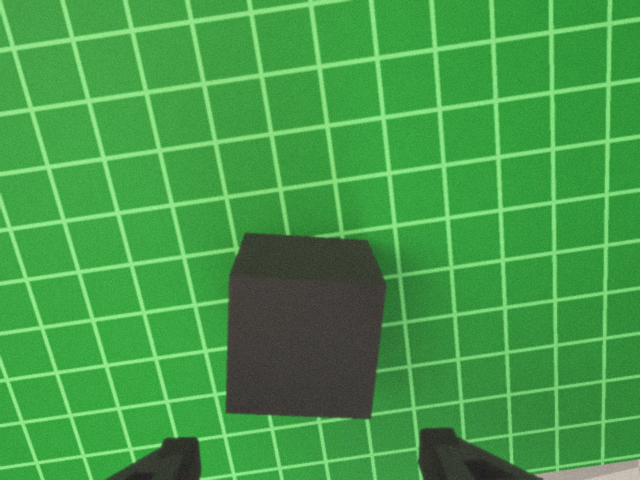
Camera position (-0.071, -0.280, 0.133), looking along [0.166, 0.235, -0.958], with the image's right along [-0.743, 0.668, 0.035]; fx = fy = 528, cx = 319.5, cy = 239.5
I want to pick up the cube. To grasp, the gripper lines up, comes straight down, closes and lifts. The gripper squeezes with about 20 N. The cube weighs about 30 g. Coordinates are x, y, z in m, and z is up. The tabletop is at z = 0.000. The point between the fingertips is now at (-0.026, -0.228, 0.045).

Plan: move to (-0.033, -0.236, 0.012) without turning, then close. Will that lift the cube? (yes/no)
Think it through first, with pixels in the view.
Open fingertips: (221, 327) and (391, 321)
Their height above the table: 0.012 m
Way in: clear.
The fingers overlap it by 0.021 m from their tips.
Width at the pads: 0.032 m
Once gripped, the pads press on it about 5° from head-on.
Weight: about 30 g
Center of mass: (303, 318), 0.004 m horizontally from the middle of where it's gripped
The pads can hold that.
Answer: yes
